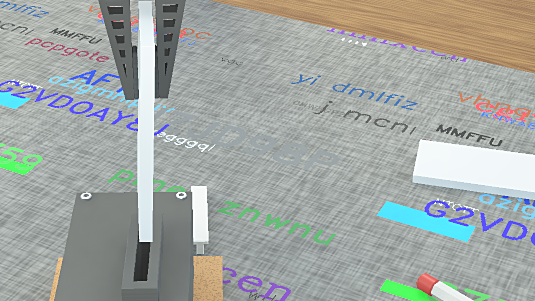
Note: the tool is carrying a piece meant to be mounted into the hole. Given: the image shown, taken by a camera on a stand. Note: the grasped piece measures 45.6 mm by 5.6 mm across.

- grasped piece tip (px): [144, 212]
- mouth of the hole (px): [143, 248]
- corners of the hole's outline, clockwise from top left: [139, 219], [152, 218], [147, 280], [133, 280]
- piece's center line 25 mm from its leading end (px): [145, 166]
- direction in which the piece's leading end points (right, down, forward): [-0.07, 0.87, 0.49]
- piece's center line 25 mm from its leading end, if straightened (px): [142, 166]
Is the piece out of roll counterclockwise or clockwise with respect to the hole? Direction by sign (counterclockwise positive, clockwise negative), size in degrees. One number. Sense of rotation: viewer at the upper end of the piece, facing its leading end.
5
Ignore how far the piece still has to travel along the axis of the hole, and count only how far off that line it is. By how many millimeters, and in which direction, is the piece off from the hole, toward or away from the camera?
13 mm away from the camera
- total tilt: 3°
